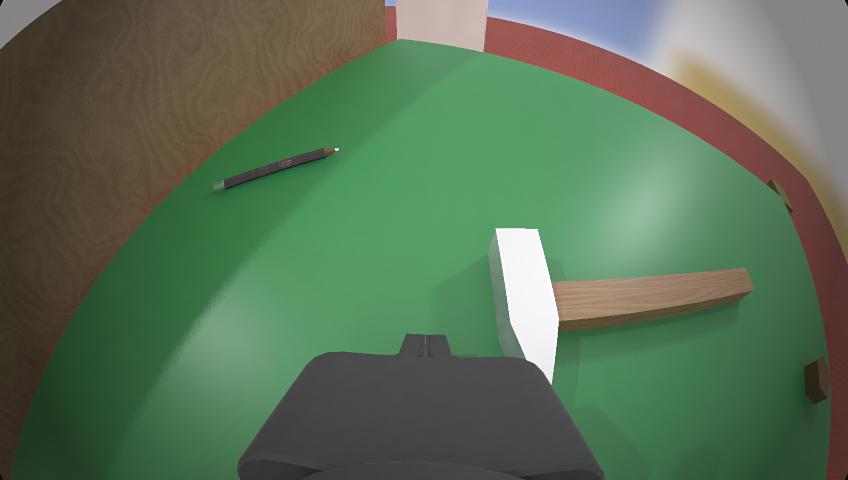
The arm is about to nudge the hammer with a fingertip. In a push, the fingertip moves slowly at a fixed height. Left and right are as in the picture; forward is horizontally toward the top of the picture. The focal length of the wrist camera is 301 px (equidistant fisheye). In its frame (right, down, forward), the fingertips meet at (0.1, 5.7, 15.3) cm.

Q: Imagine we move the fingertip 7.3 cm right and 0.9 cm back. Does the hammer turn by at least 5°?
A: Yes
